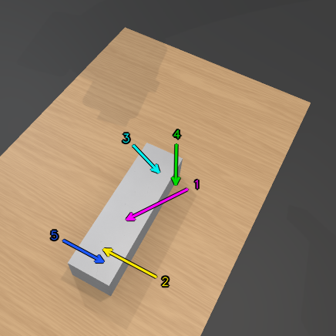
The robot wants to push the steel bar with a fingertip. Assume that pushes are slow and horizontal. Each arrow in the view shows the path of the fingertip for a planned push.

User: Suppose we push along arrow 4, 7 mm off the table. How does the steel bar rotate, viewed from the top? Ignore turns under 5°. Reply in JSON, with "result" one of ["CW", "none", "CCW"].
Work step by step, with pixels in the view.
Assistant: The push goes from (176, 144) to (175, 184).
In the view, it goes mostly down.
The center of mass is at (130, 213).
The push's line passes right of the center of mass.
Pushing down, right of the center of mass, turns it clockwise.
Answer: {"result": "CW"}
